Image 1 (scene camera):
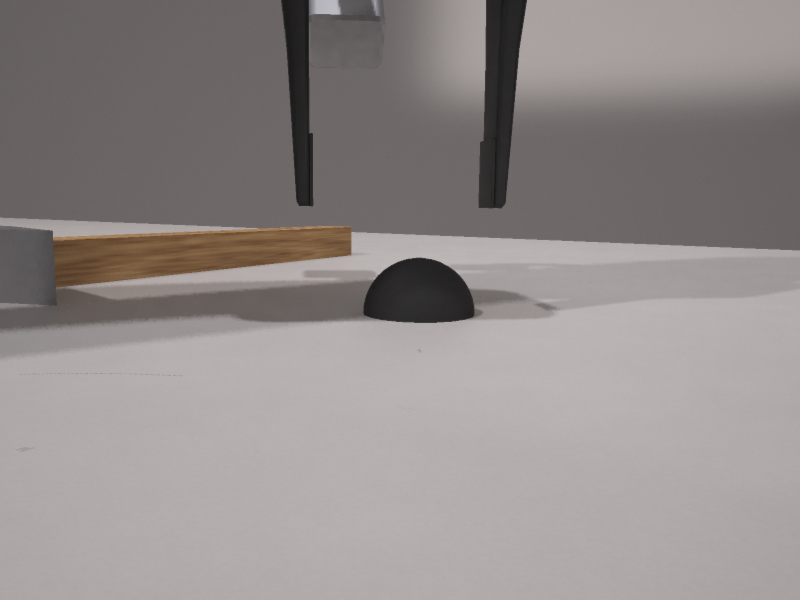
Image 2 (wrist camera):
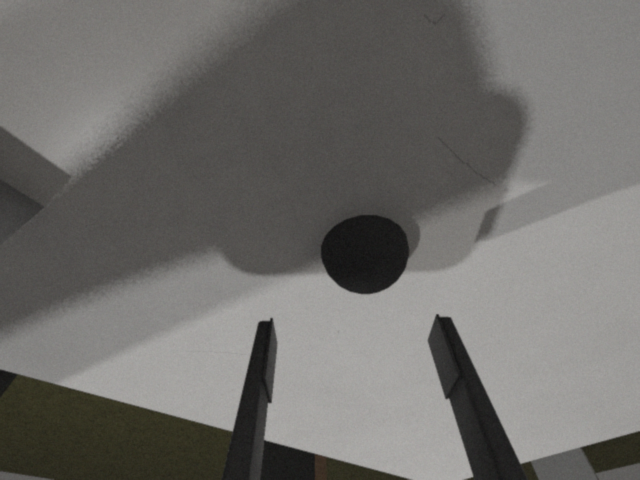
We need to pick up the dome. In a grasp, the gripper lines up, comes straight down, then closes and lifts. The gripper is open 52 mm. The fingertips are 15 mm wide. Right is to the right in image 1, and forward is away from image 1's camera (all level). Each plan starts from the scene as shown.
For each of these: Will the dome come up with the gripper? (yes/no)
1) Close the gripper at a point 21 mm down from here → no
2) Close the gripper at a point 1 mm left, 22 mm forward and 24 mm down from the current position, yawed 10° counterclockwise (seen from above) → no
